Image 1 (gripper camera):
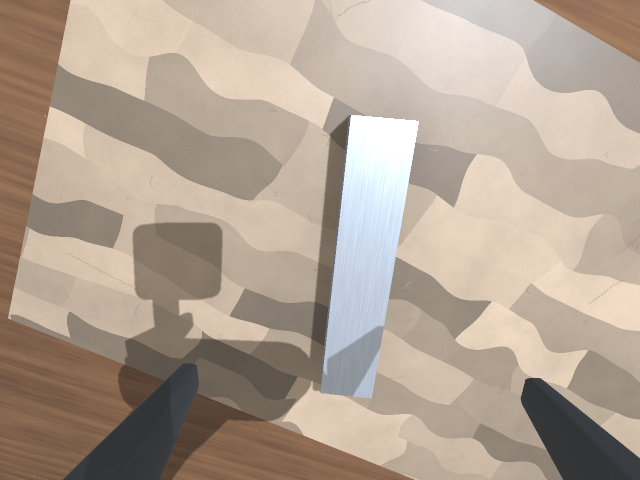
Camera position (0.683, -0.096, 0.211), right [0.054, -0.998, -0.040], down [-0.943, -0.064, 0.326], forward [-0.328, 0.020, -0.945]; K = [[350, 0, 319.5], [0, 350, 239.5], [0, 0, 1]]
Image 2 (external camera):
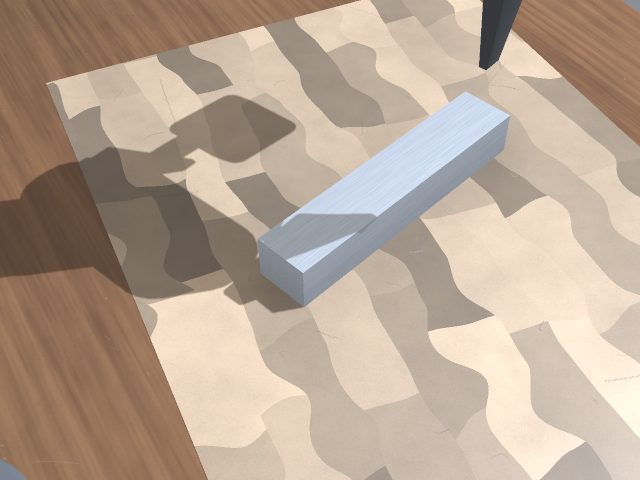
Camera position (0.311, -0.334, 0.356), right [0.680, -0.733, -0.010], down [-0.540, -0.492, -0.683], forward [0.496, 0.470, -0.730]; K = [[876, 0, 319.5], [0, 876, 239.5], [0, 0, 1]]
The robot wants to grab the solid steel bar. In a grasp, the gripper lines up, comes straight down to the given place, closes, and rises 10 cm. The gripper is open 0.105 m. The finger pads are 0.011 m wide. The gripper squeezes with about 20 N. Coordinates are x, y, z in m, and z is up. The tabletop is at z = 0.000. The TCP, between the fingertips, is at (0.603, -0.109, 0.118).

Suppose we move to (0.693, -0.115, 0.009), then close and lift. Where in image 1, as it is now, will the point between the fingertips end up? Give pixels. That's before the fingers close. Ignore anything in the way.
(372, 101)

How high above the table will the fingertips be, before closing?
0.009 m

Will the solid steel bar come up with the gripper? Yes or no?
No
